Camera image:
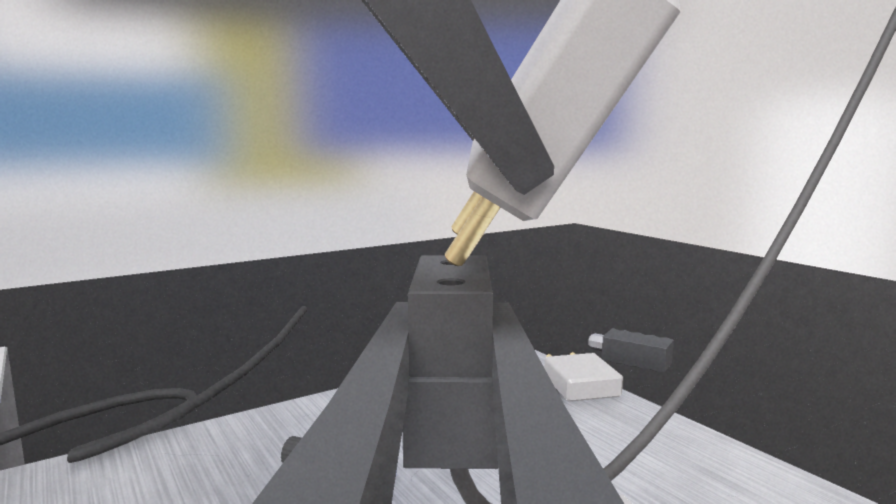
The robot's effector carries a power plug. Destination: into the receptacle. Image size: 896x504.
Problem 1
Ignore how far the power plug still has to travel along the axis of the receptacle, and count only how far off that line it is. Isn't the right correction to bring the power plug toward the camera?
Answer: No
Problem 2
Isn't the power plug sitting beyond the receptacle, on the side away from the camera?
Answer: No
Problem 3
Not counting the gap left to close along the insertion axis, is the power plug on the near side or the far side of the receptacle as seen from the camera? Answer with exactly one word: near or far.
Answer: near
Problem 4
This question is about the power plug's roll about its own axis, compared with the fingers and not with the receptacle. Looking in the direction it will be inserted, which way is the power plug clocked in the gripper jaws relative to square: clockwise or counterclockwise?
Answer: Clockwise
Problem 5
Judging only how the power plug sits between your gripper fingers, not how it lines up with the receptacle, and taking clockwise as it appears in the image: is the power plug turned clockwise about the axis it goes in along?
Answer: Yes
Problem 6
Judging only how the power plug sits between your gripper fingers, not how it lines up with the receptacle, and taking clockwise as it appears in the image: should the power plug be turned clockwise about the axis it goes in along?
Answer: No
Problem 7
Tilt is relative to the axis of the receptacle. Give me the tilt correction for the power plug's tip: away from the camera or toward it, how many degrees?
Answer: Toward the camera, 11°
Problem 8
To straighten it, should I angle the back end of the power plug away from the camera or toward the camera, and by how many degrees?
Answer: Away from the camera, 11 degrees
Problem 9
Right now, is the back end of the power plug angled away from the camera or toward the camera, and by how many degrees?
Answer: Toward the camera, 11 degrees
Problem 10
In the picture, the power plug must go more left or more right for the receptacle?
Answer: More left
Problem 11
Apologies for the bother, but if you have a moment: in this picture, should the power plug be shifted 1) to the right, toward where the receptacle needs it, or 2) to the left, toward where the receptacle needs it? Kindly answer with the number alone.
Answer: 2
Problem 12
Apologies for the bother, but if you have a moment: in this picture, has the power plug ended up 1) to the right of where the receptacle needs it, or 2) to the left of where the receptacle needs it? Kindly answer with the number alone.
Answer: 1
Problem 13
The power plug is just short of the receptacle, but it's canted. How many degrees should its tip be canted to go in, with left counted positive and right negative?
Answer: -31°
